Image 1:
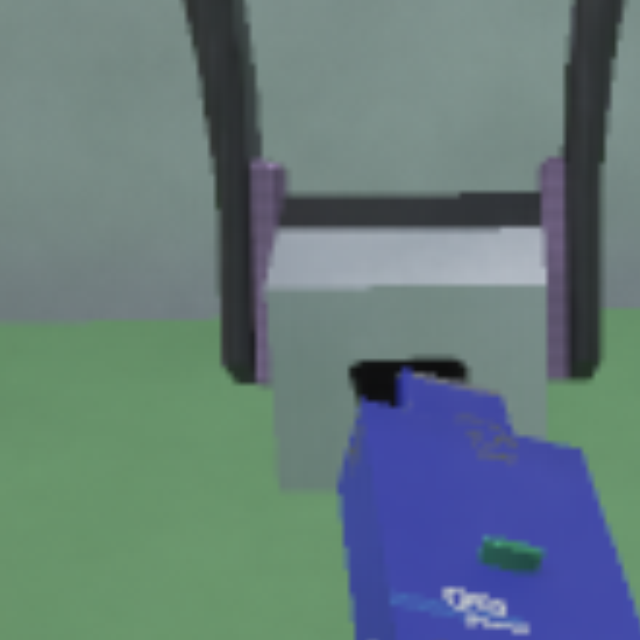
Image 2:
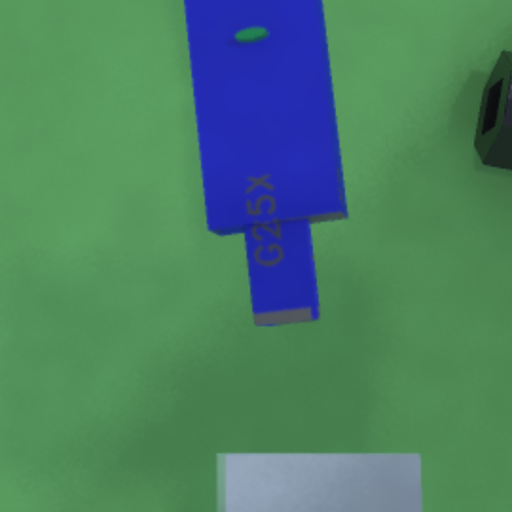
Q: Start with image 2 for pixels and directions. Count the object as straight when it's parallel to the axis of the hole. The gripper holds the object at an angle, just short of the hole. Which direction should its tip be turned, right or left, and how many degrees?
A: Left, 5.3 degrees

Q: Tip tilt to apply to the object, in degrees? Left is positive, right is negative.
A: +5.3°

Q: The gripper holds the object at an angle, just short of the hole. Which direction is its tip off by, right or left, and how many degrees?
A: Right, 5.3 degrees

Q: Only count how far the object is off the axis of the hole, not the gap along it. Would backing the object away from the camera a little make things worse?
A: No

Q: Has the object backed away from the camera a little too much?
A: No

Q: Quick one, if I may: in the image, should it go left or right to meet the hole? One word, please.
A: right

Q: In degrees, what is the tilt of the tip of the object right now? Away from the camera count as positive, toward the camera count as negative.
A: +2.6°
